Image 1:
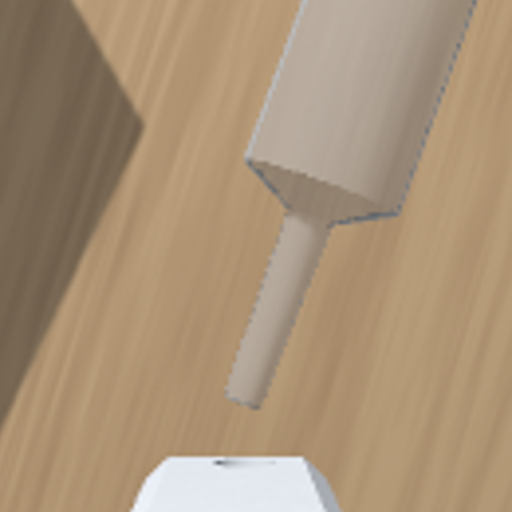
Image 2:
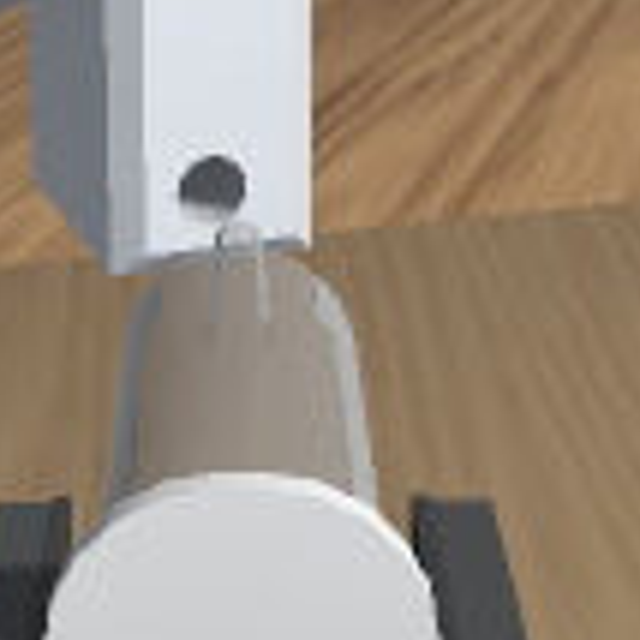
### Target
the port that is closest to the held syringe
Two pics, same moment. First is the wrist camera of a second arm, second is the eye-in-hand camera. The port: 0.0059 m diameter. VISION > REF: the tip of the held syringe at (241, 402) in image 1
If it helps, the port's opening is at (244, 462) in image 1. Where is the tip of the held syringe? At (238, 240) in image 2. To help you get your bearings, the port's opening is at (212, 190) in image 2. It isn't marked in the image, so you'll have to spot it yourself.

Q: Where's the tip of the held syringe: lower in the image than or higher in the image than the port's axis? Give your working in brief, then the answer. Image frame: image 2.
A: Tip at (238, 240), port at (212, 190)
Gap along the axis ≈ 5.4 mm
Pushed straight in, it lands at (215, 217)
Its miss has a component of 27.0 px down in the image
Scale that way ≈ 11.71 px/mm
Offset = 27.0 / 11.71 = 2.3 mm
Final answer: lower
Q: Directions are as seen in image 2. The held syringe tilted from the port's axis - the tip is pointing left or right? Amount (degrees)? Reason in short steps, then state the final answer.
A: Tip at (238, 240)
50 mm back along its center line: (241, 574)
If it were straight, that would be at (550, 549)
The difference has a component of 291.2 px left
At about 16.82 px/mm, that's 291.2 / 16.82 = 17.3 mm
Its rear end leans asin(17.3 / 50) = 20° that way, so its tip points right
Final answer: 20 degrees right
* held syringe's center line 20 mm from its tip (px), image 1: (314, 206)
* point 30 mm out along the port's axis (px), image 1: (244, 142)
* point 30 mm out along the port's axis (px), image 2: (362, 334)
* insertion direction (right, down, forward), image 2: [-0.34, -0.19, 0.92]
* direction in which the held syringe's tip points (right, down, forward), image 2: [0.01, -0.19, 0.98]
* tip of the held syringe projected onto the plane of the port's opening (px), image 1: (241, 459)
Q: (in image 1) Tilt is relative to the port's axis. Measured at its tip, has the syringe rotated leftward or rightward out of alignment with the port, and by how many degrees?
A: Leftward, 20°
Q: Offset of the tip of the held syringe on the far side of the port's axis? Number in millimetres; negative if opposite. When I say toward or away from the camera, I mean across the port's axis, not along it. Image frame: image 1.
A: +2.3
